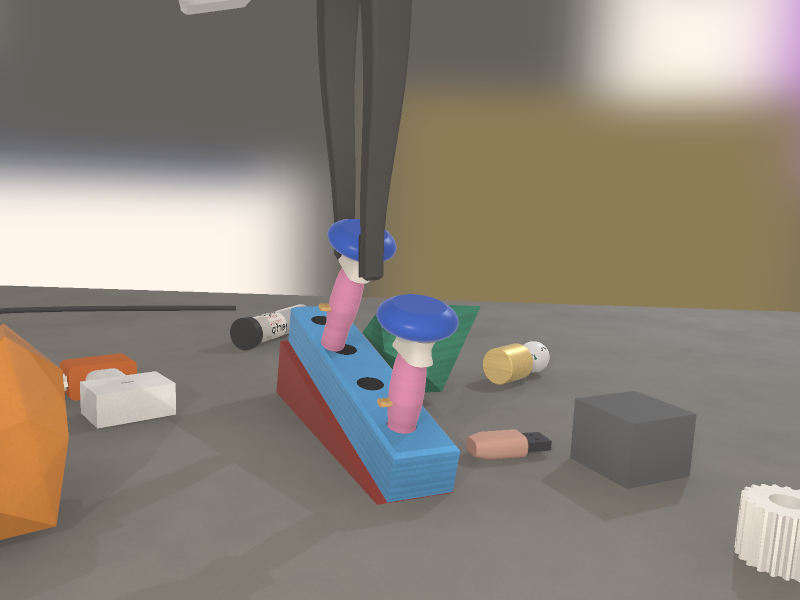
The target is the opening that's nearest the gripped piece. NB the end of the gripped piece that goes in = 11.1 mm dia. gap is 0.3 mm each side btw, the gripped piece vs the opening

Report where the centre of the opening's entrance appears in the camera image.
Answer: (344,349)
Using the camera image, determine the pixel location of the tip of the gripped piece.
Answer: (332,344)
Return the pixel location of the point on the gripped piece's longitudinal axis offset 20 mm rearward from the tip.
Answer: (342,308)
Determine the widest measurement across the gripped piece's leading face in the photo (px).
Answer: 23
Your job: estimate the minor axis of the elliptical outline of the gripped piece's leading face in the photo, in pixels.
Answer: 12
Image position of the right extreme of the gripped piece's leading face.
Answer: (343,347)
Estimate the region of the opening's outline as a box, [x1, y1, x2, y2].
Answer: [331, 343, 356, 354]
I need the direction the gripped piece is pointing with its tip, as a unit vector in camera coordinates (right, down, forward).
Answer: [-0.28, 0.84, 0.47]
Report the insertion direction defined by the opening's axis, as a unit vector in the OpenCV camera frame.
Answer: [-0.13, 0.93, 0.36]
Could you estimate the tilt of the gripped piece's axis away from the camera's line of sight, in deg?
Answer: 57.2
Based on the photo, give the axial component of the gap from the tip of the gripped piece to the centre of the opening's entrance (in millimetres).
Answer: 3
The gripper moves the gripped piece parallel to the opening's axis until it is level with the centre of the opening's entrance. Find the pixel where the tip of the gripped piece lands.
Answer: (331,350)
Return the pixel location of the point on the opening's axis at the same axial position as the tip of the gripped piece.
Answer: (345,343)
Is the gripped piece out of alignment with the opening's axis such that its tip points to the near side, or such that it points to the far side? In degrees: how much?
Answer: 8.2° to the far side
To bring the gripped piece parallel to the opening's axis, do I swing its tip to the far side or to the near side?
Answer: Near side
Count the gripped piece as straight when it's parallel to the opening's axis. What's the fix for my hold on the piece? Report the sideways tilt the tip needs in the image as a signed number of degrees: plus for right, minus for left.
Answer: 8.6°
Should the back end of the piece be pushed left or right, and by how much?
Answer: Left, 8.6°
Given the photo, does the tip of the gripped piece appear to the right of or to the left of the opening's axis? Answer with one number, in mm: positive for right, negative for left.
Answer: -6
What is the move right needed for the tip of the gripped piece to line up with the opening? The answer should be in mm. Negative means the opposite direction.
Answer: 6
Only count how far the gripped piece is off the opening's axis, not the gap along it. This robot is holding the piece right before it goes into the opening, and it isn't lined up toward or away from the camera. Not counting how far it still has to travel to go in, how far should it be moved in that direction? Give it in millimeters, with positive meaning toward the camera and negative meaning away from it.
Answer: -3 mm
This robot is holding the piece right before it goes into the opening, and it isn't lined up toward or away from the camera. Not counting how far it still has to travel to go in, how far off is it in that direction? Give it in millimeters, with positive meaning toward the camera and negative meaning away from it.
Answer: +3 mm
